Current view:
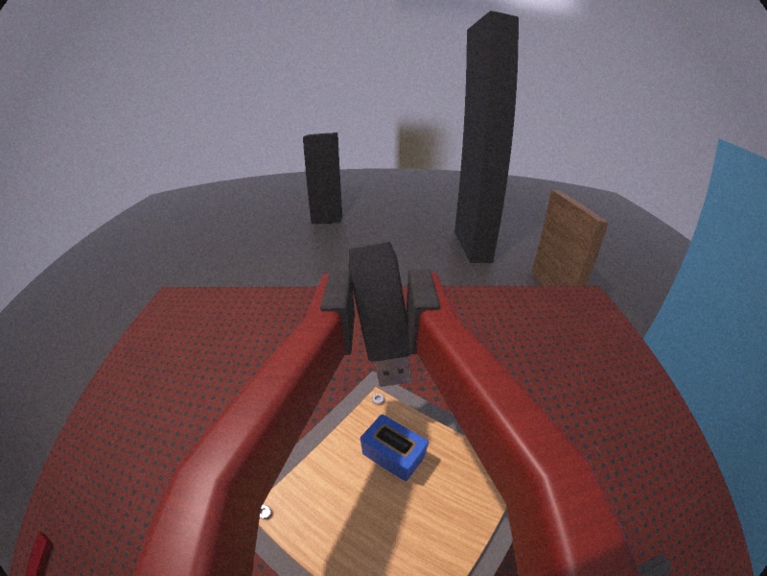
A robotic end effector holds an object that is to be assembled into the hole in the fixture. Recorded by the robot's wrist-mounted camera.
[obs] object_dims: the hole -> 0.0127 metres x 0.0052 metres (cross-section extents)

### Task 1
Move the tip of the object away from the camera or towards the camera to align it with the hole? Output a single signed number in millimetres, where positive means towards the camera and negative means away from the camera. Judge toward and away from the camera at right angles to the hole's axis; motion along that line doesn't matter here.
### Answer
+20
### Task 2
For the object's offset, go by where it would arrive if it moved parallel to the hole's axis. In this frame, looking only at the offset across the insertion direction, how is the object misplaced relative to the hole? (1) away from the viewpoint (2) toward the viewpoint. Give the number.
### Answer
1
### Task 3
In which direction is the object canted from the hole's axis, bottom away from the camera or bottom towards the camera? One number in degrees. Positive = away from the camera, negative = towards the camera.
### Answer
-18
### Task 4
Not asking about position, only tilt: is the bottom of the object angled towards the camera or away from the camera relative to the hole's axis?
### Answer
towards
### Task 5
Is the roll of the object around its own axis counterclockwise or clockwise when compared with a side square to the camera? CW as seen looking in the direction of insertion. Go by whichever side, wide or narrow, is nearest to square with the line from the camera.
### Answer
clockwise
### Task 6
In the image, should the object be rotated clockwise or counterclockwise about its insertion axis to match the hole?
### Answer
clockwise
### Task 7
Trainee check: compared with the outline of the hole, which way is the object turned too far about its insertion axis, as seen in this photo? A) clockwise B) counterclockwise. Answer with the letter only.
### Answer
B
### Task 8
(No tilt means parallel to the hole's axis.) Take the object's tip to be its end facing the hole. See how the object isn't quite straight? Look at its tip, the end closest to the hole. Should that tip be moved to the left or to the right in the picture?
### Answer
Left
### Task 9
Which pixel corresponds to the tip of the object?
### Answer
(395,381)
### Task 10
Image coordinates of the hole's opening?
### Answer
(394,440)
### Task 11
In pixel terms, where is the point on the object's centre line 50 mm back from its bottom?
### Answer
(370,246)
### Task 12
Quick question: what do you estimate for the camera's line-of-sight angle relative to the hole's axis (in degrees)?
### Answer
26 degrees
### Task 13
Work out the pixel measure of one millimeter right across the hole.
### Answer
2.9
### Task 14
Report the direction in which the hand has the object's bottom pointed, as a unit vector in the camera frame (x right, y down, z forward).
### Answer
[0.17, 0.95, 0.26]
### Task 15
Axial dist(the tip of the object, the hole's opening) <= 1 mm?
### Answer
no
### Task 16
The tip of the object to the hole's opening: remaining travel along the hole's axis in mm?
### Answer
9 mm
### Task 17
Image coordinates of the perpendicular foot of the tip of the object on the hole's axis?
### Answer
(395,428)
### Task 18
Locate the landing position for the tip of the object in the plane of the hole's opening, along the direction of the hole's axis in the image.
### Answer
(395,395)
